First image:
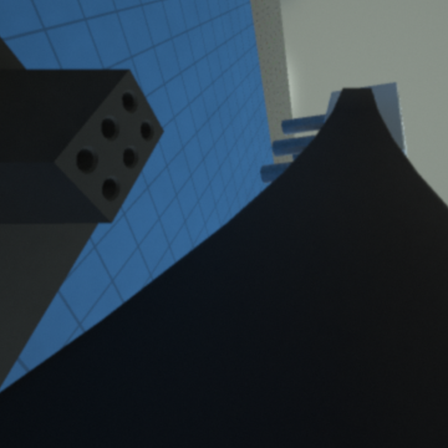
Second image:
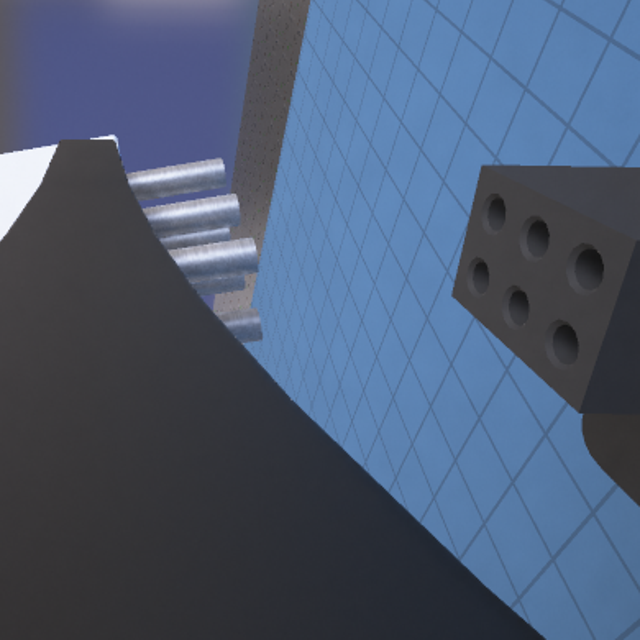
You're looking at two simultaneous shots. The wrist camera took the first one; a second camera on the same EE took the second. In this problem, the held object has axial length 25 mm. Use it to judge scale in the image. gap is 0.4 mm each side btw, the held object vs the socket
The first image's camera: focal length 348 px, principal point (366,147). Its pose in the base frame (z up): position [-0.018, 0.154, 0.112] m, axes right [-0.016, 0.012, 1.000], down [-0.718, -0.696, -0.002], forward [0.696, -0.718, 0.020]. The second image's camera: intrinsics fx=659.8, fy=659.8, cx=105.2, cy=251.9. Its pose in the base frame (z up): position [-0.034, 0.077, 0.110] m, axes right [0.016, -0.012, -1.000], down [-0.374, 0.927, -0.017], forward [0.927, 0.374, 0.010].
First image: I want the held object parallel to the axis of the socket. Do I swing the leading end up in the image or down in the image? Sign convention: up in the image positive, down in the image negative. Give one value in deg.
7
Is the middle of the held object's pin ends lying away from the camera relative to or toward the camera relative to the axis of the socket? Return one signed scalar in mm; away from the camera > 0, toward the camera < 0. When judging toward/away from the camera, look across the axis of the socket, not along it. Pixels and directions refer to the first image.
1.2
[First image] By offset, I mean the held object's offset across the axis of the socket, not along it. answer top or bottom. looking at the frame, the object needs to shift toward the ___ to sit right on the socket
top
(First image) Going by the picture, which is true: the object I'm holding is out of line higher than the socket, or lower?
lower
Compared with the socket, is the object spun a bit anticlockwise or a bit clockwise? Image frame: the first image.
clockwise
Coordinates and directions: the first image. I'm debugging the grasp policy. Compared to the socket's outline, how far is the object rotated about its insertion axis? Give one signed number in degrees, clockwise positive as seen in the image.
12°
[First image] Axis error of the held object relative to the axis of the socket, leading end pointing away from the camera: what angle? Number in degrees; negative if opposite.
8
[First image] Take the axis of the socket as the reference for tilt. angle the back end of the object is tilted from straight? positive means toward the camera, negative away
+8°
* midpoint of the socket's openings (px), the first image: (121,143)
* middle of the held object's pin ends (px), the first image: (281,164)
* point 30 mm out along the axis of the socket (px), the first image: (275,142)
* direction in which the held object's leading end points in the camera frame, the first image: [-0.98, 0.13, 0.12]
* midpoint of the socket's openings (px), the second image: (524,273)
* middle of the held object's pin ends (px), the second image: (239,243)
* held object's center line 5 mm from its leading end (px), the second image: (190,250)
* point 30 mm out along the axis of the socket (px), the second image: (241,268)
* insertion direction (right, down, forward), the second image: [1.00, 0.02, -0.01]
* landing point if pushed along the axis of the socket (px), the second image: (547,248)
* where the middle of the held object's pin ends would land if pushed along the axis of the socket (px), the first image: (125,165)
